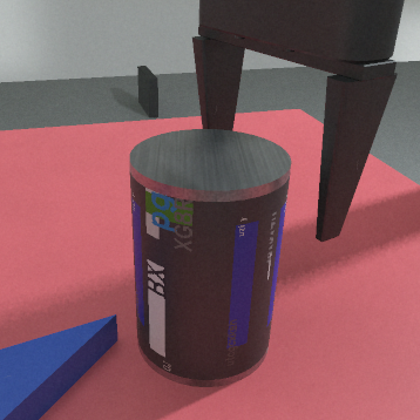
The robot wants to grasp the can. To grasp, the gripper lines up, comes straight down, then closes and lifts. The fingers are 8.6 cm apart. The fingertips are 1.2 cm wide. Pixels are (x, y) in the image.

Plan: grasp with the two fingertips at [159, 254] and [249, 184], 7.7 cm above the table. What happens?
It's held firmly, and lifts cleanly.
